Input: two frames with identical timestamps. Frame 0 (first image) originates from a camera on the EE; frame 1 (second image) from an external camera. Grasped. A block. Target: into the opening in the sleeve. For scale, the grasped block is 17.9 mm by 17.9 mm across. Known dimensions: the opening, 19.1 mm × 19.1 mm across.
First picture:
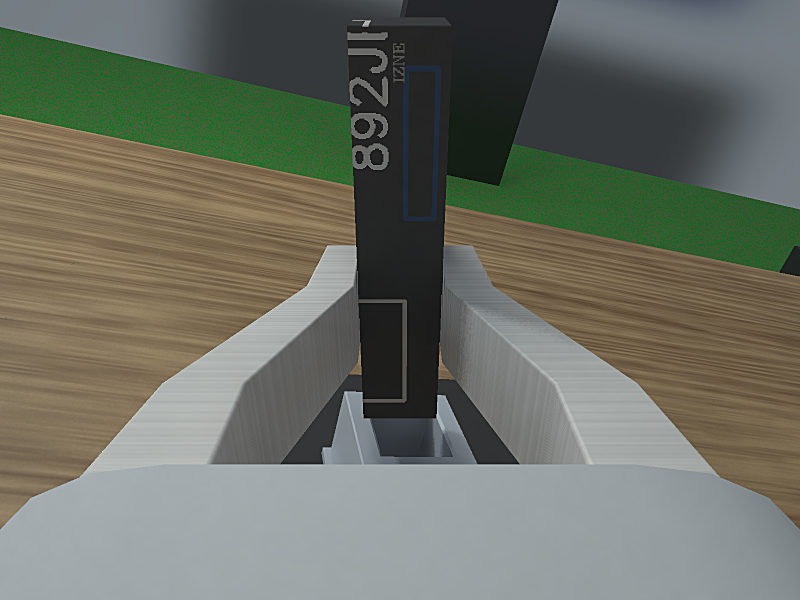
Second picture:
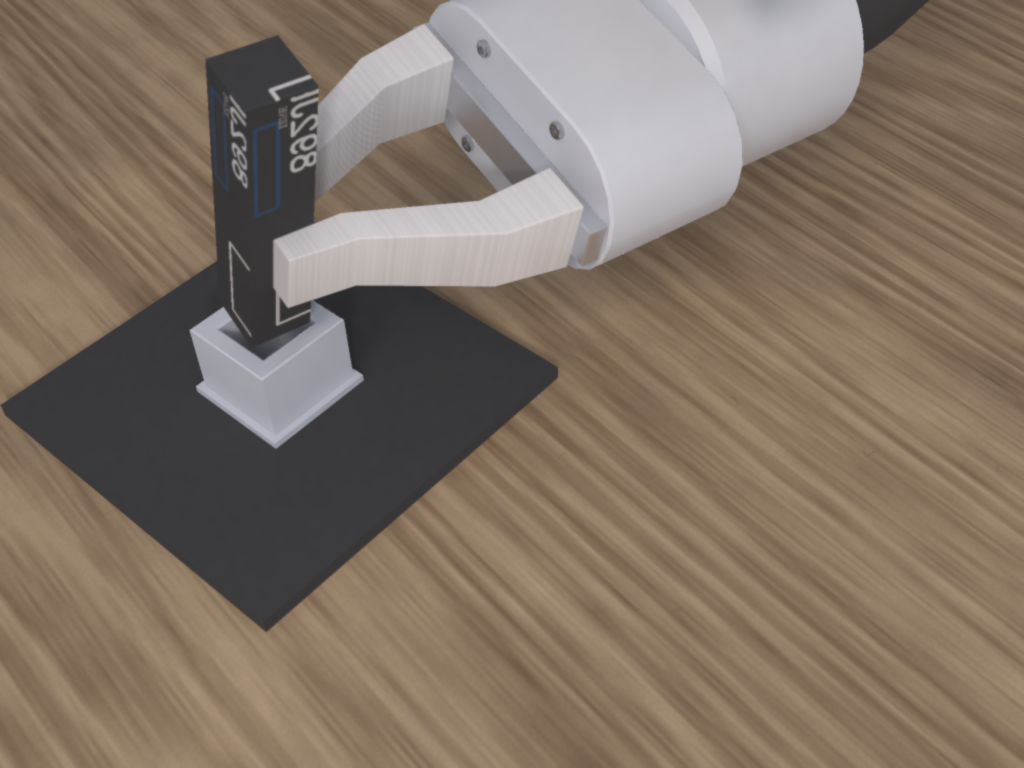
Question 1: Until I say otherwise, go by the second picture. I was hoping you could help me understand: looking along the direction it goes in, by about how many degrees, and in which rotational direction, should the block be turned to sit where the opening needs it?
13.4° counterclockwise

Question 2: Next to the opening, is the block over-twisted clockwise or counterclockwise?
clockwise

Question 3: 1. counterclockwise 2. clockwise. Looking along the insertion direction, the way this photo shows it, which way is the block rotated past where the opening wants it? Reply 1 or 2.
2

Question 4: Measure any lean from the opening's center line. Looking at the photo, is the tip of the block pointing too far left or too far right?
It's pointing too far left.

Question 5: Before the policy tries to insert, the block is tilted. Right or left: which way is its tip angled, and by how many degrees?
Left, 7.1 degrees

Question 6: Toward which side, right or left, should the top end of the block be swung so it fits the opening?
left

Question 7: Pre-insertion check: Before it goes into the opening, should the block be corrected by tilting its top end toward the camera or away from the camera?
Its top end should be tilted 11.6° away from the camera.

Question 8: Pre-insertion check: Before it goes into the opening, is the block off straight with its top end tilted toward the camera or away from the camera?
Its top end is tilted 11.6° toward the camera.

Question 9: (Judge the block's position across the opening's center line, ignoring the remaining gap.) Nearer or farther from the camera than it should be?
nearer
